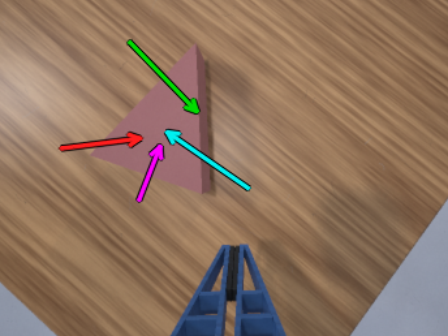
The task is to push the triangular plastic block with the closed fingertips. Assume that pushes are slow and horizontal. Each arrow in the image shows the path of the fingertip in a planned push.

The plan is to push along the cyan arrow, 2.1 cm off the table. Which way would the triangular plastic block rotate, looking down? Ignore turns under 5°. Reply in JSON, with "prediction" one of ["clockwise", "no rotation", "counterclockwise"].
{"prediction": "clockwise"}
